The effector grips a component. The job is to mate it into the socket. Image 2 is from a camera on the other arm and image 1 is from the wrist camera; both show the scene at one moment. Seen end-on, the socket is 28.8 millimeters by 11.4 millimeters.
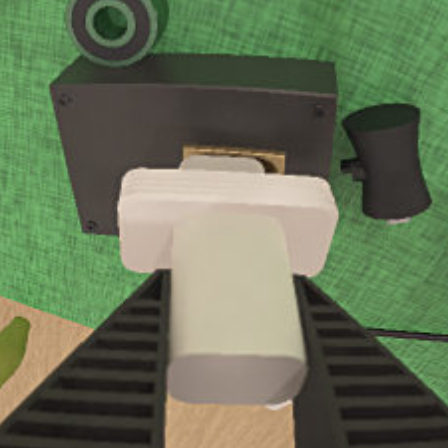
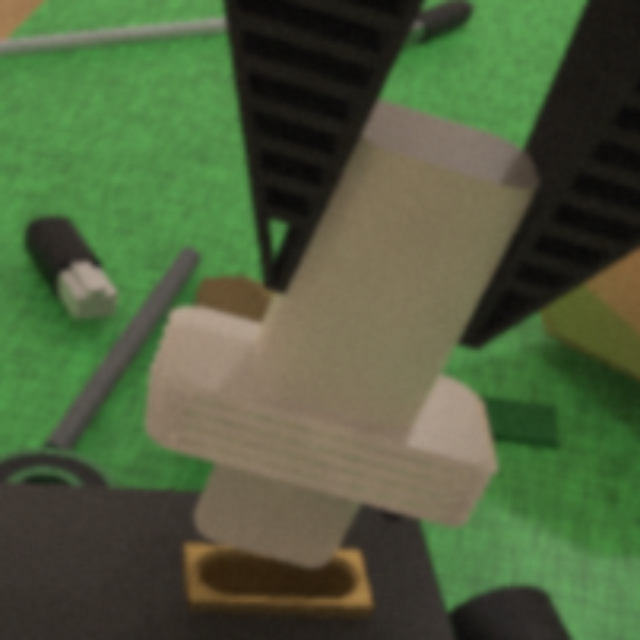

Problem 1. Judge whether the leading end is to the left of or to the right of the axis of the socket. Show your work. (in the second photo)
Leading end at (261, 539), socket at (277, 573)
Gap along the axis ≈ 4.4 mm
Pushed straight in, it lands at (258, 558)
Its miss has a component of 21.7 px to the left
Scale that way ≈ 5.43 px/mm
Offset = 21.7 / 5.43 = 4.0 mm
Answer: Left
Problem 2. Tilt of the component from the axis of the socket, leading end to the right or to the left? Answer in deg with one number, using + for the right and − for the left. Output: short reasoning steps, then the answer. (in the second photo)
Leading end at (261, 539)
50 mm back along its center line: (367, 310)
If it were straight, that would be at (305, 299)
The difference has a component of 62.6 px to the right
At about 6.23 px/mm, that's 62.6 / 6.23 = 10.0 mm
Its tail end leans asin(10.0 / 50) = 12° that way, so its leading end points to the left
Answer: -12
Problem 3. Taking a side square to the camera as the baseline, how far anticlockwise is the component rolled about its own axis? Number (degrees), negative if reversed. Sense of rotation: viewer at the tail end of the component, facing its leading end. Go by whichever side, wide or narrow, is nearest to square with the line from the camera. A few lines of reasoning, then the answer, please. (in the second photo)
Across its leading end, its midline runs from (196, 521) to (326, 557)
Square to the camera, that would run from (199, 511) to (324, 567)
So it's rolled about 15° anticlockwise
Answer: 15
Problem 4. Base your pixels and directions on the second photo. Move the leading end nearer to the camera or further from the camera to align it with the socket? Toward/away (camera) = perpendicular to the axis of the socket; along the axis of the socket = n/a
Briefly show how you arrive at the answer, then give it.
The second photo: leading end at (261, 539), socket at (277, 573)
The first photo: leading end at (221, 168), socket at (233, 172)
Let g be the gap along the axis, d the offset away from the second photo's camera, and s the offset to the right in the second photo
s ≈ -4.0 mm
In the second photo it looks 5.6 mm out along the axis: 0.78 g + 0.63 d + 0.01 s = 5.6
In the first photo it looks -0.4 mm out along the axis: 0.56 g - 0.83 d + 0.01 s = -0.4
Solving: g = 4.5 mm, d = 3.4 mm
Answer: Nearer
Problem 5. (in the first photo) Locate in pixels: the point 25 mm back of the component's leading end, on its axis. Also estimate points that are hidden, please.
(225, 216)
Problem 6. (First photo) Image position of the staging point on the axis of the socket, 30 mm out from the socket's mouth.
(218, 229)
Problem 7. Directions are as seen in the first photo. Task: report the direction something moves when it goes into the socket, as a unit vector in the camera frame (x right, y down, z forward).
[0.24, -0.71, 0.66]
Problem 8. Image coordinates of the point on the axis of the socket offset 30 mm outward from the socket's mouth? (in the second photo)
(303, 439)
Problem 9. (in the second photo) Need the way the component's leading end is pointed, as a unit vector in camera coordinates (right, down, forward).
[-0.26, 0.72, 0.65]
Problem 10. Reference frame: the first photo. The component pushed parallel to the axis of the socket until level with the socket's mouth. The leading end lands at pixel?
(223, 161)
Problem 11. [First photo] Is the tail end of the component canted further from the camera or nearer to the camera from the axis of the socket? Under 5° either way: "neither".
neither
